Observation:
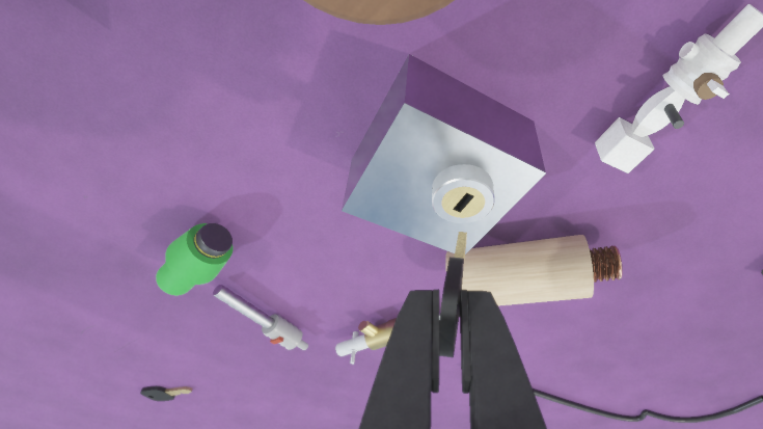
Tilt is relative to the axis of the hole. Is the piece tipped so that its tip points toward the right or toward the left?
Its tip points toward the right.
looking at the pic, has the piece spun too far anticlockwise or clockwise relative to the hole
anticlockwise
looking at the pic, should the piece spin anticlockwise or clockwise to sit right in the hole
clockwise
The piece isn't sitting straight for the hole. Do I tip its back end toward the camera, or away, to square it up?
Away
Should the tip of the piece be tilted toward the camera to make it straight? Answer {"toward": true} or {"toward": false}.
{"toward": true}
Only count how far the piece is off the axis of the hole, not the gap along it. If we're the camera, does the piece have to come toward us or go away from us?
toward us
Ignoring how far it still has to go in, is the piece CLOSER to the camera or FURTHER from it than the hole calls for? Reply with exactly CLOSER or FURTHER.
FURTHER
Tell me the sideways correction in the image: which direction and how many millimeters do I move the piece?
Right, 0.6 mm
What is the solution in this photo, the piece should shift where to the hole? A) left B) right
B
